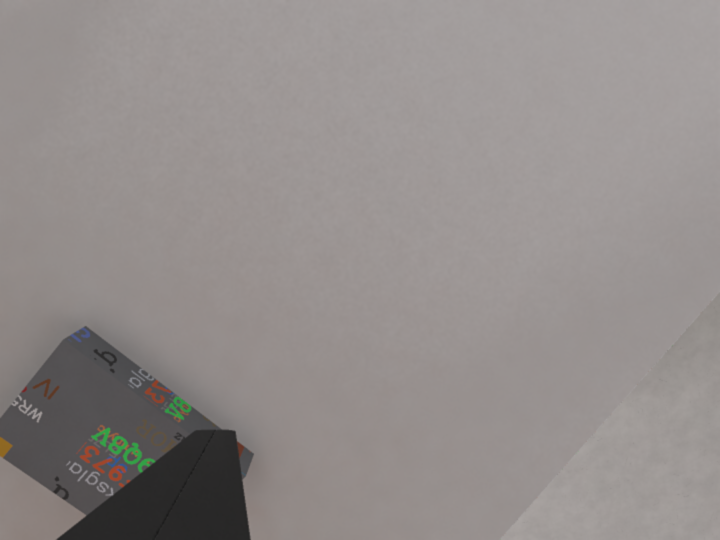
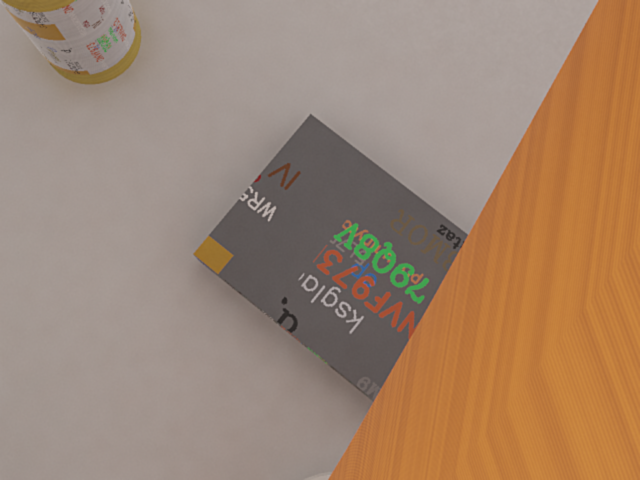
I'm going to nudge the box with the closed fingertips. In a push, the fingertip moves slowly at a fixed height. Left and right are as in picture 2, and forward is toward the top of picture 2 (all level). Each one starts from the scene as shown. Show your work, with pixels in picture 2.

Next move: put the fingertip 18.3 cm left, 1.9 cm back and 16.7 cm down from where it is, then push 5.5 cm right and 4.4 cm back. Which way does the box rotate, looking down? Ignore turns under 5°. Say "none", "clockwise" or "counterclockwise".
Center of mass: (359, 271)
Path: (231, 86) to (330, 164)
Looking along the push, its line passes 3.7 cm left of the center of mass.
Pushing on the left turns it clockwise.
Answer: clockwise

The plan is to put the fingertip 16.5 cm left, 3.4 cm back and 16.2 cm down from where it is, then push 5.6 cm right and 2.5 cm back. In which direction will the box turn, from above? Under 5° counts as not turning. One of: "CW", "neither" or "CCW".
Center of mass: (359, 271)
Path: (262, 109) to (365, 154)
Looking along the push, its line passes 5.9 cm left of the center of mass.
Pushing on the left turns it clockwise.
Answer: CW

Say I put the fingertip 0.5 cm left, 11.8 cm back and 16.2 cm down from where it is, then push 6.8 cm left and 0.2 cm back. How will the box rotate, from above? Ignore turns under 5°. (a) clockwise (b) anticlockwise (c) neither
Center of mass: (359, 271)
Path: (565, 263) to (436, 267)
Looking along the push, its line passes 0.1 cm right of the center of mass.
The fingertip meets that side 50° from head-on, so it slides along it, and the force ends up left of the center of mass.
That turns it clockwise.
Answer: a

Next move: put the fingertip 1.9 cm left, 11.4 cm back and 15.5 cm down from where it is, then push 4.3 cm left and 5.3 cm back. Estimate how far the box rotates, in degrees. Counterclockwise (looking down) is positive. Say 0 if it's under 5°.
Center of mass: (359, 271)
Path: (543, 253) to (463, 357)
Looking along the push, its line passes 6.9 cm left of the center of mass.
Pushing on the left turns it clockwise.
Answer: -29
